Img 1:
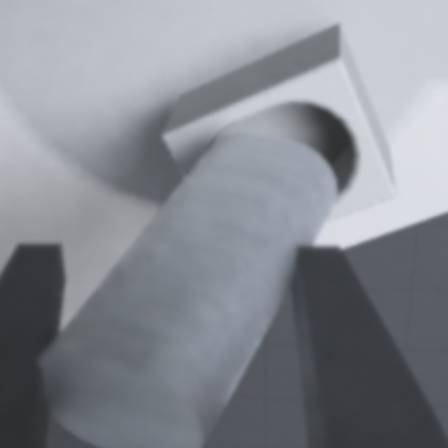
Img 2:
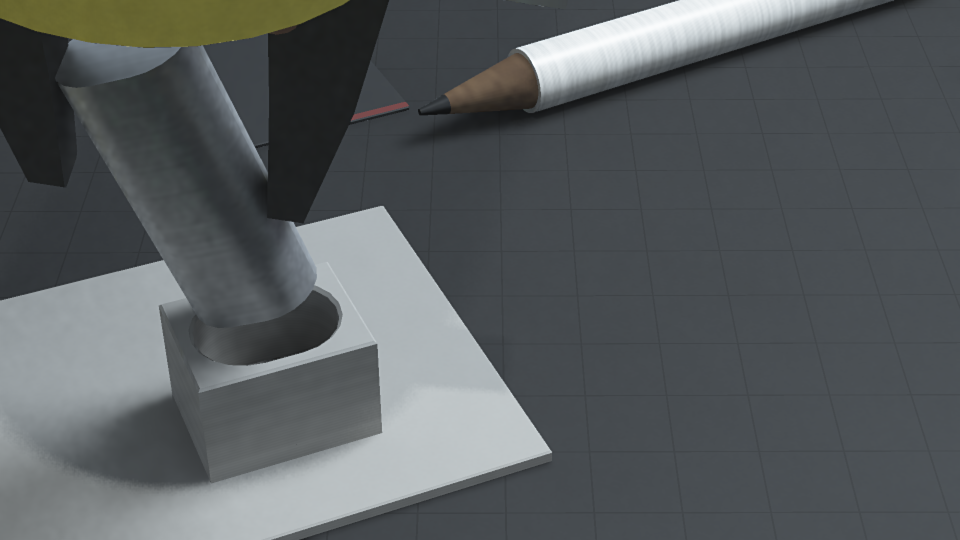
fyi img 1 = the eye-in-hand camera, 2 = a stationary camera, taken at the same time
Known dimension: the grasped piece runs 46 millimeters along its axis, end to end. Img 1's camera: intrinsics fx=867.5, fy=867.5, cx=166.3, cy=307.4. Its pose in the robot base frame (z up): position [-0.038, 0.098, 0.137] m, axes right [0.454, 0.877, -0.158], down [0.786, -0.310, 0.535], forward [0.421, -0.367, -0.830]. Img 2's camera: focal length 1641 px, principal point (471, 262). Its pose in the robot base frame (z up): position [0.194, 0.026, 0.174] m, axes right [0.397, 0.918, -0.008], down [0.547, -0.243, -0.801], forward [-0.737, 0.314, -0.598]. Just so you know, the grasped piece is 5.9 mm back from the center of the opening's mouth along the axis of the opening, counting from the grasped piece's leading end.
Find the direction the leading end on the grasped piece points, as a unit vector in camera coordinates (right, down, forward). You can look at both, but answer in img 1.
[0.42, -0.60, 0.68]
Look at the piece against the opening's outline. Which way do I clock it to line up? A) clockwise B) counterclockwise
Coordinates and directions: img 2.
B
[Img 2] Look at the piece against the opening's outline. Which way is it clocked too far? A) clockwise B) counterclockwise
A
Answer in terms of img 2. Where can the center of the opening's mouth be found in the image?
(266, 322)
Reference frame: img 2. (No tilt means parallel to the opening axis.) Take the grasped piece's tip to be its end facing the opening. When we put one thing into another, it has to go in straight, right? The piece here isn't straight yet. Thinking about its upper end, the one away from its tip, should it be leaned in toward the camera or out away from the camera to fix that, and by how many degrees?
Out away from the camera, 4 degrees.
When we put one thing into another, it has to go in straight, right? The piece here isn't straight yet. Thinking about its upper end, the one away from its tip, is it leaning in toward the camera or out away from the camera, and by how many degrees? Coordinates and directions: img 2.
In toward the camera, 4 degrees.
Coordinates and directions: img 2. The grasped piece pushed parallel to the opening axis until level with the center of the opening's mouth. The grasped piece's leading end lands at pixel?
(259, 320)
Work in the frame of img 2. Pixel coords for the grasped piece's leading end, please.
(255, 289)
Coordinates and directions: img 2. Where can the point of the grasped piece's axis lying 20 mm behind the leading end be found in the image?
(201, 191)
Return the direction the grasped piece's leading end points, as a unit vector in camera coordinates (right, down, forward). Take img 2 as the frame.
[0.29, 0.69, 0.67]
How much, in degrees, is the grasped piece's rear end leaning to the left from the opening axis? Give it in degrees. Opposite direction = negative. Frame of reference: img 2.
17
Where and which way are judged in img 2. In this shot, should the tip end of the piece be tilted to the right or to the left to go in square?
It should be tilted to the left.
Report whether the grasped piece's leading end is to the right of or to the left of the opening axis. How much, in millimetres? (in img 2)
1.0 mm left
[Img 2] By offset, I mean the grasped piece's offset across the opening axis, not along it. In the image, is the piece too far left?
Yes
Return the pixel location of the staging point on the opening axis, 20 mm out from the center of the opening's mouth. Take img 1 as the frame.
(270, 232)
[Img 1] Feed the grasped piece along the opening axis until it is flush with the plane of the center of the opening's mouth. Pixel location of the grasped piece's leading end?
(271, 164)
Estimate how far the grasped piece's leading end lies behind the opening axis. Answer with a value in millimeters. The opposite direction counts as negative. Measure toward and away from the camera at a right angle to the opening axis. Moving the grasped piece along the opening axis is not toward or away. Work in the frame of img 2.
0.6
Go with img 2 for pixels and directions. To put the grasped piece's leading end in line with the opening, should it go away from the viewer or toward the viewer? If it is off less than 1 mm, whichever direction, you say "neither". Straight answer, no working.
neither
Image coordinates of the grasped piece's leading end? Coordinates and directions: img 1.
(268, 181)
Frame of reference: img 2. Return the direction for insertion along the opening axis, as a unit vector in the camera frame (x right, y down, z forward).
[0.01, 0.80, 0.60]
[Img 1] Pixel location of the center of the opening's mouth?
(278, 167)
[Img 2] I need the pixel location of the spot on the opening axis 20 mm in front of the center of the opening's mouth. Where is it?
(254, 212)
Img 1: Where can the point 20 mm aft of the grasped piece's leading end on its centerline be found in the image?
(213, 264)
